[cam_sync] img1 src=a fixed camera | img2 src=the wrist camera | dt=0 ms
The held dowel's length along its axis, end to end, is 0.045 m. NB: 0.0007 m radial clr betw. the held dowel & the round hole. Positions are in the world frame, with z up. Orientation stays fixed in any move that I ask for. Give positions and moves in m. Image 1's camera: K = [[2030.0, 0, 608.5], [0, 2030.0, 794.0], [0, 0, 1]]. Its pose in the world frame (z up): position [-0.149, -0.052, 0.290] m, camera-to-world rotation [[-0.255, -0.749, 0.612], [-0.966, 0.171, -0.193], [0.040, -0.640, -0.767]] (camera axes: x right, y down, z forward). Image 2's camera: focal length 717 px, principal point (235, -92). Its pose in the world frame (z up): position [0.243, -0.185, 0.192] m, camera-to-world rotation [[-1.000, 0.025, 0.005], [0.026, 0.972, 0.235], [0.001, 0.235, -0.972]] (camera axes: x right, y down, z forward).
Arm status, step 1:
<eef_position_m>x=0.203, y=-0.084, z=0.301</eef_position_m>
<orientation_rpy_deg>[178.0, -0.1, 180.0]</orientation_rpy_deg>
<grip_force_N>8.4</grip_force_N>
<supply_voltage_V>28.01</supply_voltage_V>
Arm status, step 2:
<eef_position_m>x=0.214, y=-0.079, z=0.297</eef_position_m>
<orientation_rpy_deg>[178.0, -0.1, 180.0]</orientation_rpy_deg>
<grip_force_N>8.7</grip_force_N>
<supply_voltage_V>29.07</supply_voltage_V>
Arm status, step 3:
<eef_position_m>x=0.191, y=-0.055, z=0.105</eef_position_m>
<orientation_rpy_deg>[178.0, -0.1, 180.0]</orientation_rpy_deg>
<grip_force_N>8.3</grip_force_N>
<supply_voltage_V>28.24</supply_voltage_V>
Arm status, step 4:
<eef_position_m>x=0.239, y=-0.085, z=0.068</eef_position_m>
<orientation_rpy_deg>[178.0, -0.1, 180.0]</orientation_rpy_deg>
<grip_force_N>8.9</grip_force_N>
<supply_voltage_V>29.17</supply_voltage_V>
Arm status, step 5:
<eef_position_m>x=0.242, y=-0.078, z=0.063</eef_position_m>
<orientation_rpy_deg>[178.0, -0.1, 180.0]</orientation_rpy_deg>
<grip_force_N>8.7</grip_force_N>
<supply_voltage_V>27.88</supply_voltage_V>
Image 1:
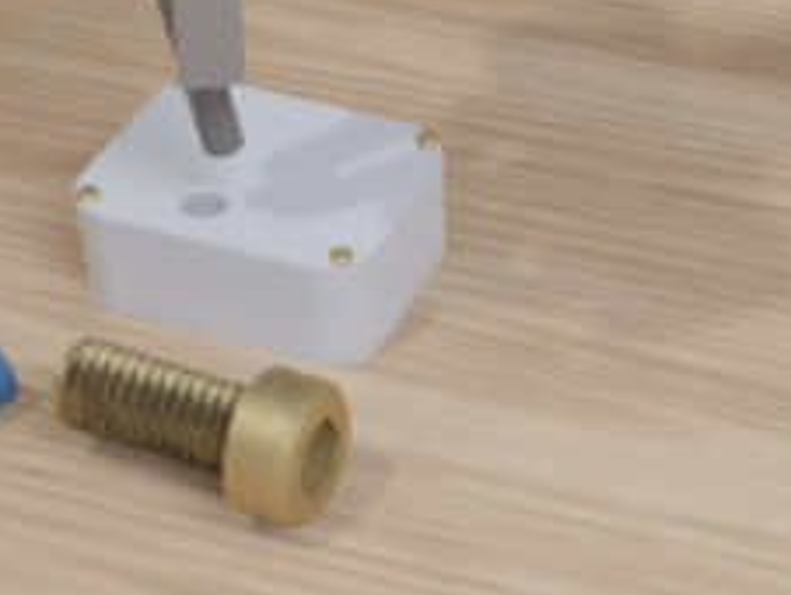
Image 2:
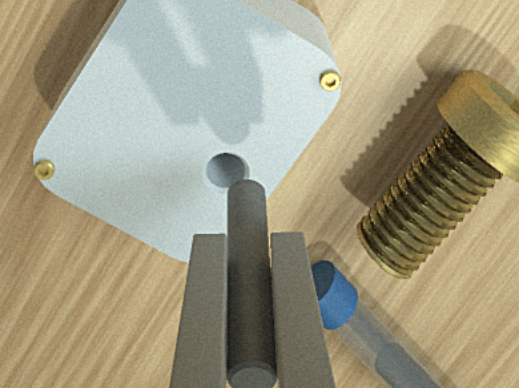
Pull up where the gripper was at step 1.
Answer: x=0.203, y=-0.084, z=0.301
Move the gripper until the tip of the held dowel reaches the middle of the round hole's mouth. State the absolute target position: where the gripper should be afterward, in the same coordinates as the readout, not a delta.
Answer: x=0.247, y=-0.072, z=0.047
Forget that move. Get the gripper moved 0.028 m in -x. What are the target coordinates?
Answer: x=0.214, y=-0.078, z=0.063
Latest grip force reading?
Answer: 8.7 N
